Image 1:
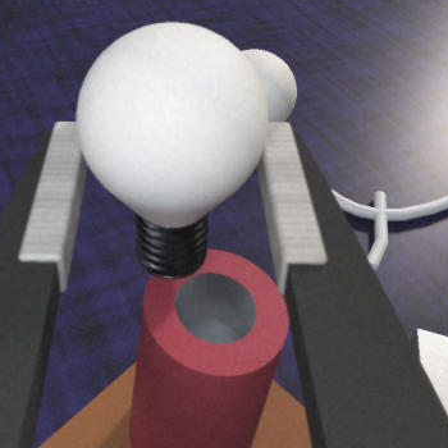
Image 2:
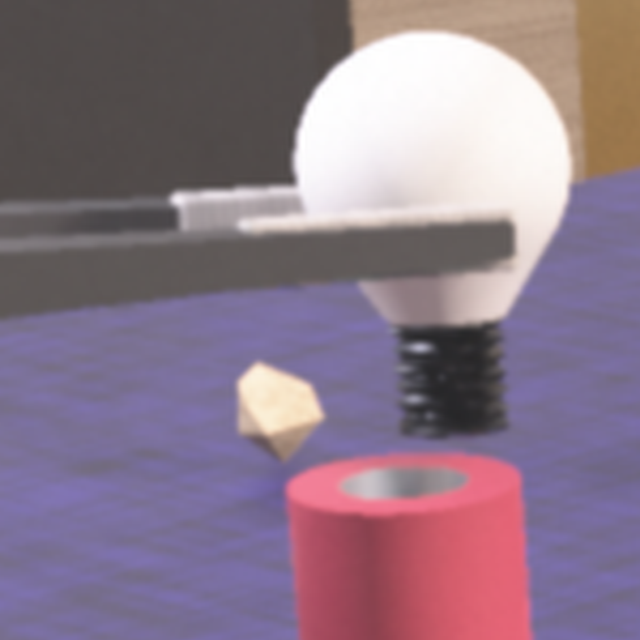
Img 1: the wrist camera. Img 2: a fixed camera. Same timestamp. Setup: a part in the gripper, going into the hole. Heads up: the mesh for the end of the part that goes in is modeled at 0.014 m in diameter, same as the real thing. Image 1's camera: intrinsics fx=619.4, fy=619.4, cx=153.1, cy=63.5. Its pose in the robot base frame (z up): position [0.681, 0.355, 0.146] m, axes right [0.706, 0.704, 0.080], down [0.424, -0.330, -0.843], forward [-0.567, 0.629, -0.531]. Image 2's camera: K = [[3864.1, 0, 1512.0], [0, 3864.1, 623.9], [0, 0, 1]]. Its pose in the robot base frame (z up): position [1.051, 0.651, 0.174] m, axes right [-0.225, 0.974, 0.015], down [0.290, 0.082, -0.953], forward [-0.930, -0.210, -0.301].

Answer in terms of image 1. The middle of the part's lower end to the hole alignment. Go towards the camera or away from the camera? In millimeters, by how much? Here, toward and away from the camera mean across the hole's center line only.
7.2 mm towards
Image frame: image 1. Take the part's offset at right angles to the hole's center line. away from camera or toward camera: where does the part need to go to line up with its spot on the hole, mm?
toward camera, 7.2 mm
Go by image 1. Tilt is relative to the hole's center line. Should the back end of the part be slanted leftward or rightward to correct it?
It should be slanted rightward.
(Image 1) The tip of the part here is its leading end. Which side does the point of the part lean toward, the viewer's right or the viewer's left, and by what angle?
The viewer's right, 6°
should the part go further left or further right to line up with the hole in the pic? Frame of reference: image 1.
further right
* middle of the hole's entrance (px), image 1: (215, 306)
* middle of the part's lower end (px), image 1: (171, 252)
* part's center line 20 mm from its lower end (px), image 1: (171, 174)
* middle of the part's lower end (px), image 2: (454, 430)
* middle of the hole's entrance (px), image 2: (404, 482)
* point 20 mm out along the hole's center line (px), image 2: (392, 320)
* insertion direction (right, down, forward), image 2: [-0.01, 0.95, 0.30]
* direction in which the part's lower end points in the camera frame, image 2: [0.02, 0.98, 0.21]
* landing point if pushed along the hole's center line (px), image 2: (456, 457)
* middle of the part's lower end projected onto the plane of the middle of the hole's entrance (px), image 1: (170, 264)
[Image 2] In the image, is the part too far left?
No
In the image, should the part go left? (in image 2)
Yes
